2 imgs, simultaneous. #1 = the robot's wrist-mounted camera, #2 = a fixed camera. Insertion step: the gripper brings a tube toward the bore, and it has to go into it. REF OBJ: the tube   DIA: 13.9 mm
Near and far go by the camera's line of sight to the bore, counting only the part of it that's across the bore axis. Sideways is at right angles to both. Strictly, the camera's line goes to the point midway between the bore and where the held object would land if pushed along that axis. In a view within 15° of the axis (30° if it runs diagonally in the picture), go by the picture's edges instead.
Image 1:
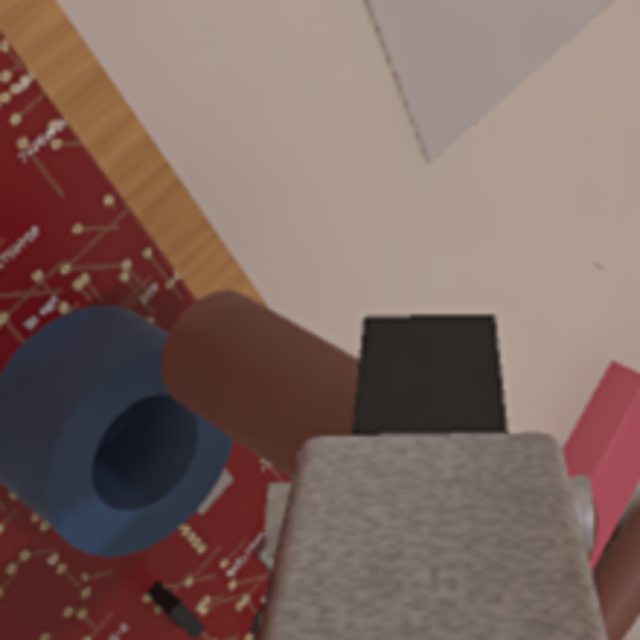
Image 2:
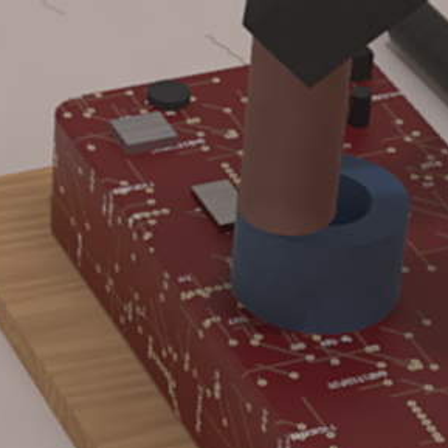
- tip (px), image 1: (213,348)
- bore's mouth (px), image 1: (146,452)
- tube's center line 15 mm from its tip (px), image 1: (291,396)
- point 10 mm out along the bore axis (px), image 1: (193,487)
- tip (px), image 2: (286,207)
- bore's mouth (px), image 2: (323,198)
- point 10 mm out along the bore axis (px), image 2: (329,141)
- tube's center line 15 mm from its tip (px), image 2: (295,118)
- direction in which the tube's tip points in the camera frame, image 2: [-0.05, 0.79, 0.61]
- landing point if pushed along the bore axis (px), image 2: (282,251)
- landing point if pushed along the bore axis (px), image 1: (176,325)

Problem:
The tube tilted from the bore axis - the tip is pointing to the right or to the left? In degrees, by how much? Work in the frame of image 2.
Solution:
0°

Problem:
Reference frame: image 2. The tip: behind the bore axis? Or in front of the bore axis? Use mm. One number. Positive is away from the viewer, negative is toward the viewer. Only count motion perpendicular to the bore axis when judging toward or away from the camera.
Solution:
-15

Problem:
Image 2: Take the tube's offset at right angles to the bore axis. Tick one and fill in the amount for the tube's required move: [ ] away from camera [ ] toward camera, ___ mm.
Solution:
Away from camera, 15 mm
